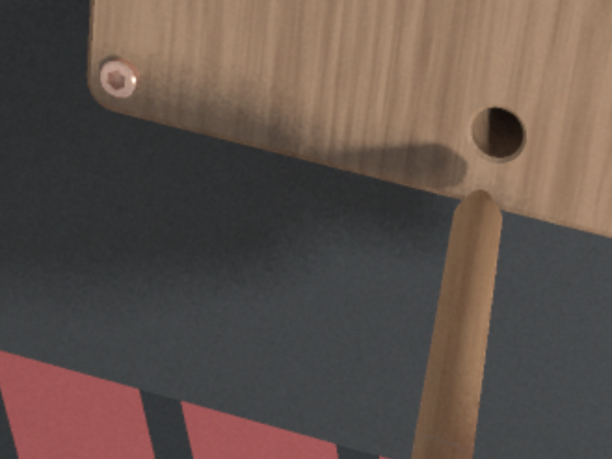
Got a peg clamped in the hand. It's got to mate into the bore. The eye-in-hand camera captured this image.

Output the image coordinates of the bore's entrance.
(496, 134)

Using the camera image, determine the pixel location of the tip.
(480, 199)

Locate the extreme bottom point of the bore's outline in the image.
(496, 159)

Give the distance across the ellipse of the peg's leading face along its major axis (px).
24 px

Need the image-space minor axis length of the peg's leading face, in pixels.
19 px

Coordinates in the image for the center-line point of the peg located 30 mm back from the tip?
(450, 402)

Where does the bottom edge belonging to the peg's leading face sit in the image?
(481, 208)

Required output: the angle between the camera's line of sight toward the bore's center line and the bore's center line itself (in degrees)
25°

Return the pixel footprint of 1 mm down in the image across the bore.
8.0

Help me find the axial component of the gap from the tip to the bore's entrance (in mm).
6.4 mm

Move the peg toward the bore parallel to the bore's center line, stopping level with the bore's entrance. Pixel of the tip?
(495, 178)

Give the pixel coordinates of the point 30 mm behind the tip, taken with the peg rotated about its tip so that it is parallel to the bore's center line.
(391, 323)

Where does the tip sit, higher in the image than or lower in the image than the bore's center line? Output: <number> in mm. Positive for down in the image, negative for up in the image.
5.7

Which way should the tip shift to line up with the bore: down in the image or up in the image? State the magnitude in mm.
Up, 5.7 mm

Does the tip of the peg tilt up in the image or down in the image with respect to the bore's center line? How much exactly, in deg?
Up, 17°

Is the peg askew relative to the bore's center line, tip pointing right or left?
Left

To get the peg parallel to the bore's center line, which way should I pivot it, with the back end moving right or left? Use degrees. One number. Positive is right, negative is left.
-9
